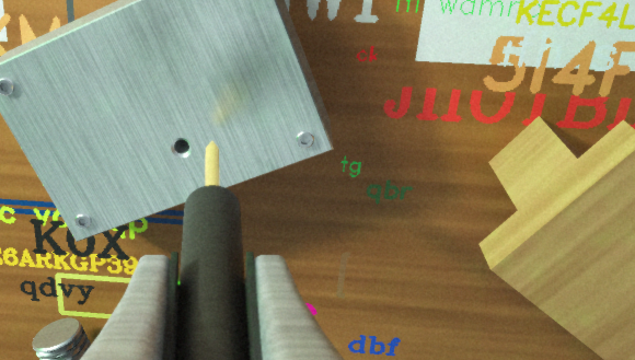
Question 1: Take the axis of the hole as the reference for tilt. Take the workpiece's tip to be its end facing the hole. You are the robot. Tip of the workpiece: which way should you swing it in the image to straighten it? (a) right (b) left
a
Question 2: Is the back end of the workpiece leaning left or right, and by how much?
Right, 7°
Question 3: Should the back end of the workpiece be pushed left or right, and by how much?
Left, 7°
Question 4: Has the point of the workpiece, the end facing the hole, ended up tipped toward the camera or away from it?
Toward the camera
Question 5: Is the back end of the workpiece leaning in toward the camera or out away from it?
away
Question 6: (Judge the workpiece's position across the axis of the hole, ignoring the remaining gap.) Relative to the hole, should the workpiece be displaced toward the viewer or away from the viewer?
Away from the viewer
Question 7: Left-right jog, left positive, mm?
7 mm
